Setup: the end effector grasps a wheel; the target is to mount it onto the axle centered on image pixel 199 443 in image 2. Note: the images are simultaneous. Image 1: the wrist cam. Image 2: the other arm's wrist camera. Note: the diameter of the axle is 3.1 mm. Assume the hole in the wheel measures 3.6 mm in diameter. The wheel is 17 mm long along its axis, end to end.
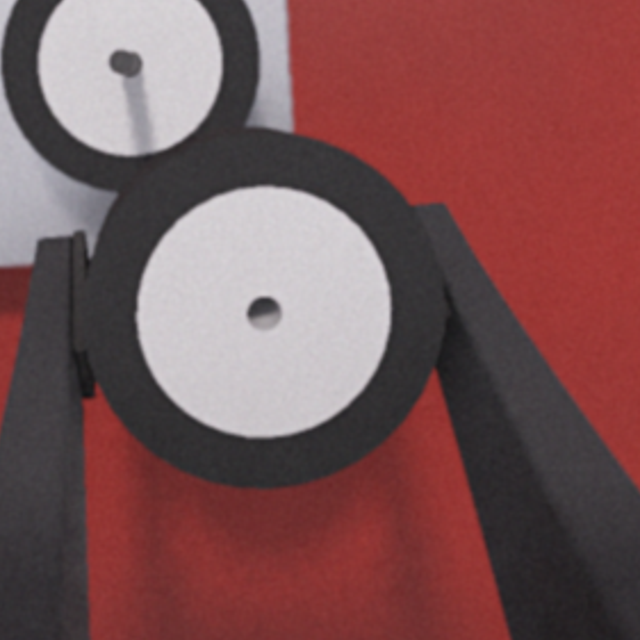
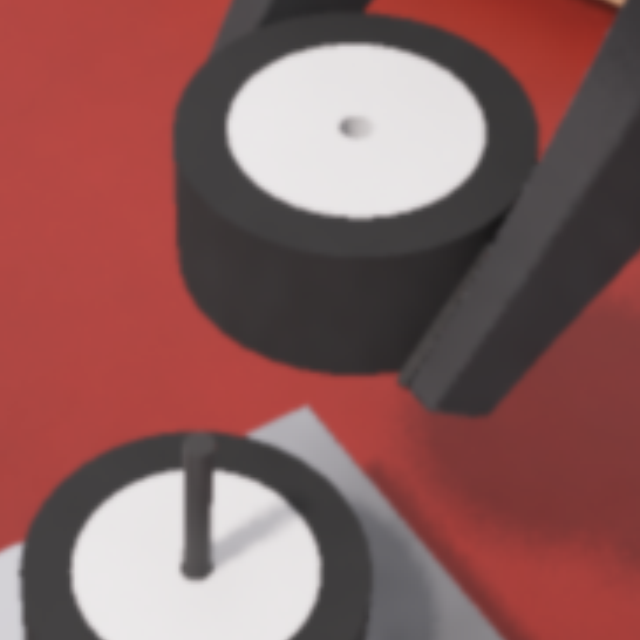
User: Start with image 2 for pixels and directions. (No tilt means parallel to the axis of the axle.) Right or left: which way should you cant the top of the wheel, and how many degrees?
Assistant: Right, 2 degrees
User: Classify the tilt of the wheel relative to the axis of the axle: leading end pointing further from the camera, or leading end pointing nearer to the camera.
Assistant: nearer
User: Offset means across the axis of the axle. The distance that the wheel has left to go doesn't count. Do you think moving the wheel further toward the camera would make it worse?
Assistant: No
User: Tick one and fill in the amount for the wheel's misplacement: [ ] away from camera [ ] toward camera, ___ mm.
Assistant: Away from camera, 26 mm
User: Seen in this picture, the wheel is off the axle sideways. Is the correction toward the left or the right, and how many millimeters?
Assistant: Toward the left, 14 mm
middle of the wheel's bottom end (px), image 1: (244, 278)
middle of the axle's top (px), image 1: (121, 61)
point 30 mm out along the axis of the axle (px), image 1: (98, 56)
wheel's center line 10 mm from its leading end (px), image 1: (255, 297)
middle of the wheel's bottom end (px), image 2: (351, 252)
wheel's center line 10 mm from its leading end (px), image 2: (354, 181)
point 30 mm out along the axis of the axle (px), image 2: (204, 225)
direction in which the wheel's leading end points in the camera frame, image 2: [-0.03, 0.71, 0.70]
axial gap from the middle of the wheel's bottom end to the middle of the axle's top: 1 mm
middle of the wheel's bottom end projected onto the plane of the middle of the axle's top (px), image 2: (351, 258)
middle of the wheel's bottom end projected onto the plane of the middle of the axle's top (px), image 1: (244, 277)
